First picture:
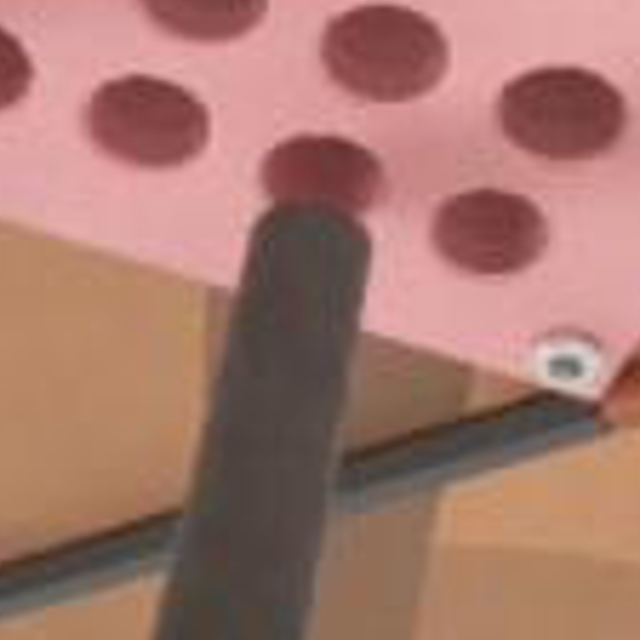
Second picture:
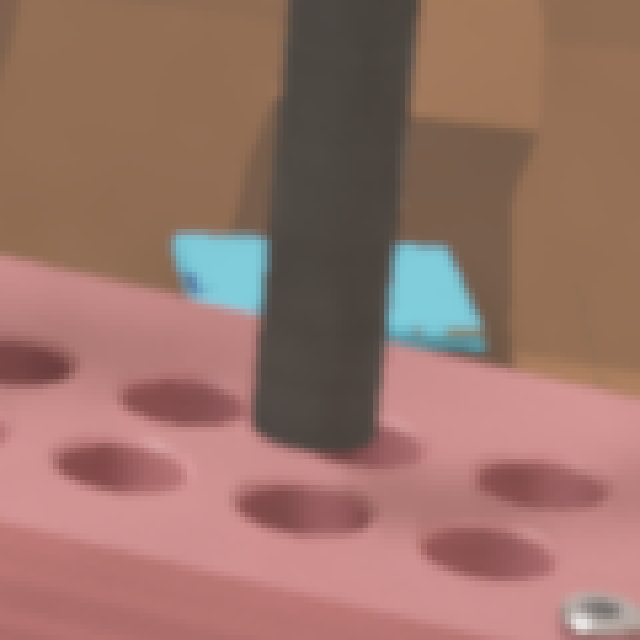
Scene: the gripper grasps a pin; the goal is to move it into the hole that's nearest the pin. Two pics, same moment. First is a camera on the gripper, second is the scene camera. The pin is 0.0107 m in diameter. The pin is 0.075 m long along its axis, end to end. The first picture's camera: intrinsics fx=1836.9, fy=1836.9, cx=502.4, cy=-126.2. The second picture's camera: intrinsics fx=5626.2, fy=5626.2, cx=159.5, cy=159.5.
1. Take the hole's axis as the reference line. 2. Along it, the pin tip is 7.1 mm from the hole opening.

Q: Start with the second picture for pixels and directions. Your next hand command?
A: It's lined up and straight, so slide it straight in.
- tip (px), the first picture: (311, 243)
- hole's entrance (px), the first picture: (322, 184)
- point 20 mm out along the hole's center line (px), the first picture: (290, 365)
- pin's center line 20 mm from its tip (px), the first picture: (270, 440)
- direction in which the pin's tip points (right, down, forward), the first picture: [0.07, -0.59, 0.81]
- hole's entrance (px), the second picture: (304, 505)
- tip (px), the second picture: (313, 427)
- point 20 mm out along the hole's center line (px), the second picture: (331, 281)
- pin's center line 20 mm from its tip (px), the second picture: (335, 201)
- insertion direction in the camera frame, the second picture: [-0.10, 0.93, 0.35]
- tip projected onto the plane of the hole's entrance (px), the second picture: (304, 505)
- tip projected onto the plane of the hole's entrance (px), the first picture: (322, 183)
